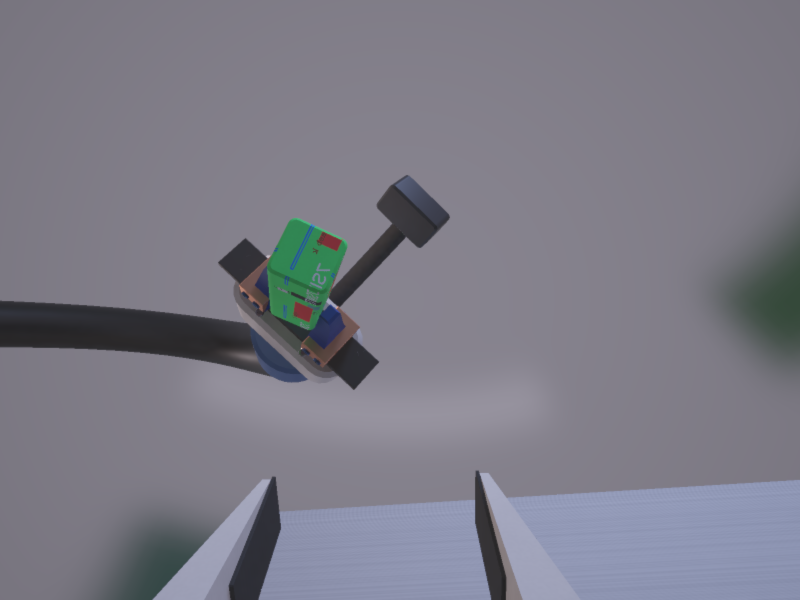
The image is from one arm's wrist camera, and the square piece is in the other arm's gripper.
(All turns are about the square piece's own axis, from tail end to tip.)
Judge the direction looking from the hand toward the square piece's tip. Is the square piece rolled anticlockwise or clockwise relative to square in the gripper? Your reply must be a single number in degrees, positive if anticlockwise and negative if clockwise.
-20
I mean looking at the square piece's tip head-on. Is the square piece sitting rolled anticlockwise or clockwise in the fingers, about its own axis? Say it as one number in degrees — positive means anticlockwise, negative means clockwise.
20
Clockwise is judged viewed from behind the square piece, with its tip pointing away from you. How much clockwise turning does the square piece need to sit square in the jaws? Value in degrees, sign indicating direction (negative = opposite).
-20
